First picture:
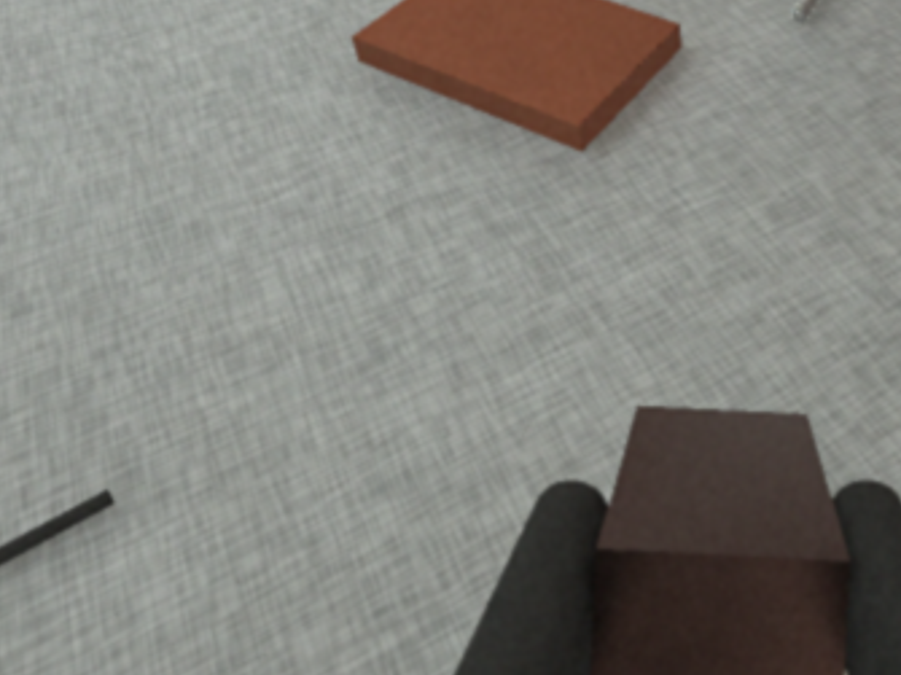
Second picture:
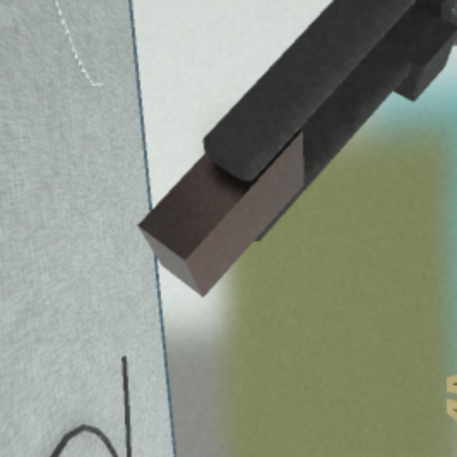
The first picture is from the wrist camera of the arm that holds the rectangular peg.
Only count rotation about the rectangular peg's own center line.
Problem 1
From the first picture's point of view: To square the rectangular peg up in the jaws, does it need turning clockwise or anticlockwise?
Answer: anticlockwise
